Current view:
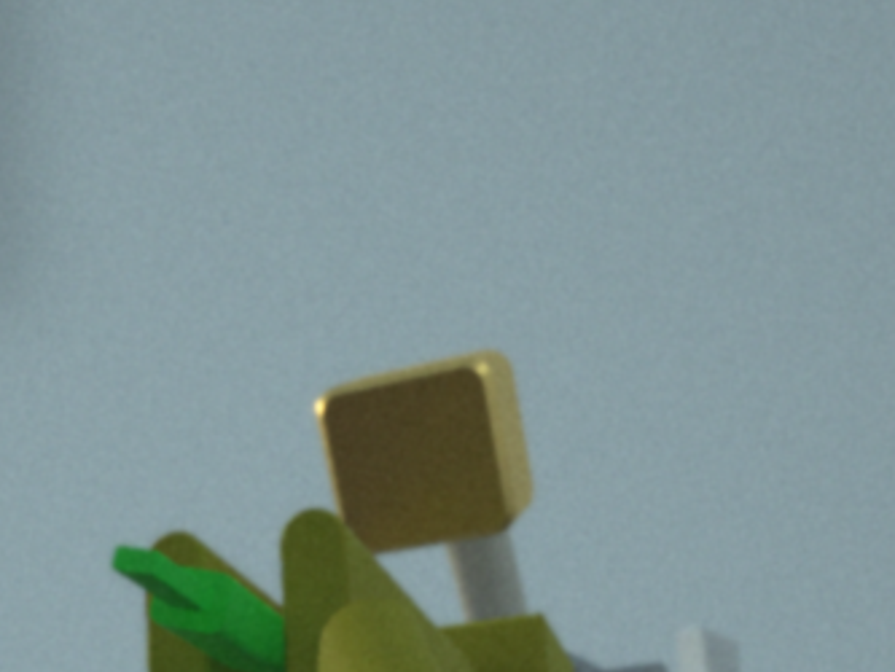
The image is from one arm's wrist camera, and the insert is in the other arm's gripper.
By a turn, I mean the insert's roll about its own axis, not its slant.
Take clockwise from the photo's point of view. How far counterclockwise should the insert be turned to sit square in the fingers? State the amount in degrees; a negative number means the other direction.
17

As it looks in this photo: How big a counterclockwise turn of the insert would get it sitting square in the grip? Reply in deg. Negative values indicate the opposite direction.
17

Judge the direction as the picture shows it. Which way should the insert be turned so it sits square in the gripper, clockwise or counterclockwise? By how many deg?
17° counterclockwise

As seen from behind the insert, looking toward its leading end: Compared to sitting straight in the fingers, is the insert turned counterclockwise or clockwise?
counterclockwise
